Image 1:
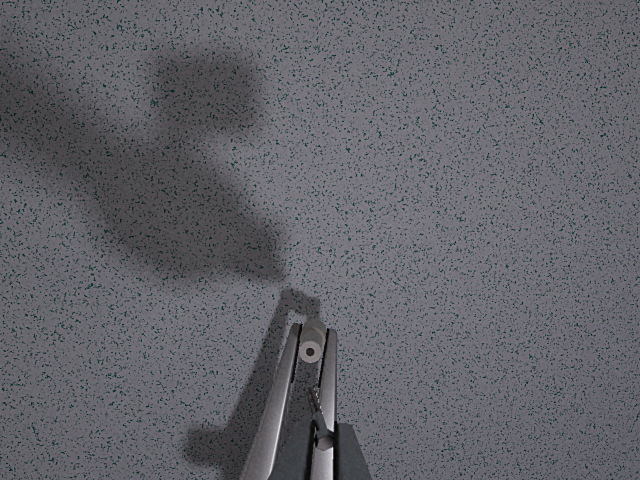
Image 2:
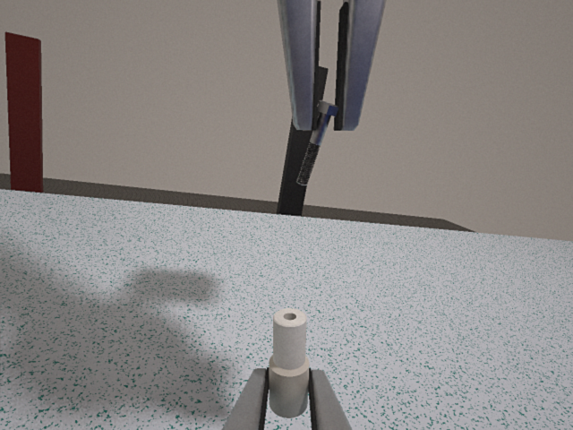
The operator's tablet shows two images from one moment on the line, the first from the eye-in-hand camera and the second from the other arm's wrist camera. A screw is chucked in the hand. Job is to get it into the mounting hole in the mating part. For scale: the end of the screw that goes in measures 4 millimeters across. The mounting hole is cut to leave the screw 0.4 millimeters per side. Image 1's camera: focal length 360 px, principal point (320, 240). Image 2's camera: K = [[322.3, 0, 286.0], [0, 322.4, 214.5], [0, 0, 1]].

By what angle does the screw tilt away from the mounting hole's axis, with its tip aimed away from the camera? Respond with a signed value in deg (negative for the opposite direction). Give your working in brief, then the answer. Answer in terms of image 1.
Tip at (310, 390)
20 mm back along its center line: (321, 427)
If it were straight, that would be at (306, 418)
The difference has a component of 8.1 px away from the camera
At about 2.74 px/mm, that's 8.1 / 2.74 = 3.0 mm
Its back end leans asin(3.0 / 20) = 9° that way, so its tip points toward the camera
So: -9
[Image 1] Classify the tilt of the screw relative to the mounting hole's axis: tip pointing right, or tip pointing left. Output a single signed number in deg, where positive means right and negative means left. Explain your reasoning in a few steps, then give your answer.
Tip at (310, 390)
20 mm back along its center line: (321, 427)
If it were straight, that would be at (306, 418)
The difference has a component of 16.3 px right
At about 2.86 px/mm, that's 16.3 / 2.86 = 5.7 mm
Its back end leans asin(5.7 / 20) = 17° that way, so its tip points left
So: -17
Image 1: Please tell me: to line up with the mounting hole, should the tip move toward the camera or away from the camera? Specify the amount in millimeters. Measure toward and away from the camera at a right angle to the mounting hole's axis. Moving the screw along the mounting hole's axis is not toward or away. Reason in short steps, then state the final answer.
Image 1: tip at (310, 390), mounting hole at (310, 352)
Image 2: tip at (301, 183), mounting hole at (289, 316)
Let g be the gap along the axis, d the offset away from image 1's camera, and s the offset to the right in image 1
s ≈ 3.1 mm
In image 1 it looks 14.7 mm out along the axis: 0.37 g + 0.93 d - 0.02 s = 14.7
In image 2 it looks 43.2 mm out along the axis: 0.85 g - 0.52 d - 0.01 s = 43.2
Solving: g = 48.7 mm, d = -3.5 mm
So: Away, 3.5 mm
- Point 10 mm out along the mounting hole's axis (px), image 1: (308, 359)
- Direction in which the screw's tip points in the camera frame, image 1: [-0.21, -0.26, 0.94]
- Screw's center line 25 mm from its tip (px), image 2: (327, 109)
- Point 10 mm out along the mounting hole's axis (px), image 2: (290, 291)
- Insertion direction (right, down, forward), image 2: [-0.01, 0.97, 0.24]
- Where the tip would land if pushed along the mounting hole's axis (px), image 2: (298, 311)
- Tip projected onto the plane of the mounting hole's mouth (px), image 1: (316, 347)
